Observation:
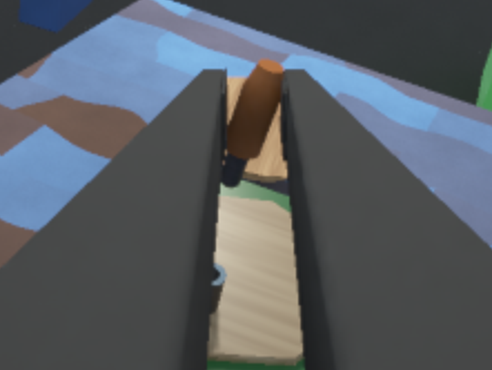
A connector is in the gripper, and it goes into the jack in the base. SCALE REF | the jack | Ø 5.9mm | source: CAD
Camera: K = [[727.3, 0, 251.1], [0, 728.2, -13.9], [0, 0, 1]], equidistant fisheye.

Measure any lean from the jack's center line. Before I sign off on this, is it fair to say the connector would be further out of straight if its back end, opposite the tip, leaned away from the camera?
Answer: Yes
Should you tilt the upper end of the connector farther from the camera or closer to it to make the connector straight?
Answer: closer
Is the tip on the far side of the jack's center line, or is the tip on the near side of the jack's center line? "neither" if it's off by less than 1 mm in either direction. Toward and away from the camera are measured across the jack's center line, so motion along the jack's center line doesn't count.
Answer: far side
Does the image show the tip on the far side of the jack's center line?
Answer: yes
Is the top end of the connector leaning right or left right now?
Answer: Right
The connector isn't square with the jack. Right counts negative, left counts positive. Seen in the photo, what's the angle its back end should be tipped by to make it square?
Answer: 6°
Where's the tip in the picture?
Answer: (228, 183)
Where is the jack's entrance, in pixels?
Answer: (209, 273)
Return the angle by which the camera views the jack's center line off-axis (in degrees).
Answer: 46
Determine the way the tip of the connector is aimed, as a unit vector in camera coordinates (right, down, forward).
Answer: [-0.30, 0.90, 0.32]
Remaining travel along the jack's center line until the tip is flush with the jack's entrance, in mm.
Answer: 26 mm
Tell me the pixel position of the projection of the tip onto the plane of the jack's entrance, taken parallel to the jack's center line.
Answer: (211, 258)
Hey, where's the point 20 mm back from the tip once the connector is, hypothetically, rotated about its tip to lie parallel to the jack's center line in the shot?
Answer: (242, 116)
